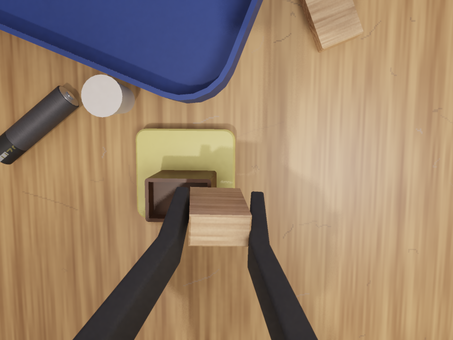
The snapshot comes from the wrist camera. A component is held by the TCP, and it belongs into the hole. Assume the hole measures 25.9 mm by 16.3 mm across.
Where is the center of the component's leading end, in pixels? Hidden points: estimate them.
(214, 199)
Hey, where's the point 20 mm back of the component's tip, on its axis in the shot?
(217, 216)
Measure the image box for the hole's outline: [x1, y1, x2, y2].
[148, 181, 207, 219]
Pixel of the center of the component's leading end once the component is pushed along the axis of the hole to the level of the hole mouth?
(215, 197)
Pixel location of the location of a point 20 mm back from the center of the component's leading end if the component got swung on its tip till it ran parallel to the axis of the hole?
(209, 210)
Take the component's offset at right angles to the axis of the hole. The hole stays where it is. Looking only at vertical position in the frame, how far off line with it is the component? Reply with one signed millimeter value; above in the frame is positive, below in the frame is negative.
+2 mm
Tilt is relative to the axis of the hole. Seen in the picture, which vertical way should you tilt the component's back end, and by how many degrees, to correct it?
Up, 6°
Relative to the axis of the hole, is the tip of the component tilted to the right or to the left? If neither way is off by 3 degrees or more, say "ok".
Left
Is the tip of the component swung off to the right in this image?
No.
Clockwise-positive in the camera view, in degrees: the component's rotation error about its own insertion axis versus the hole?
3°
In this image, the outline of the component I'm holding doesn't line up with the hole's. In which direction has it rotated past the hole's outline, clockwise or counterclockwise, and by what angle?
Clockwise, 3°.
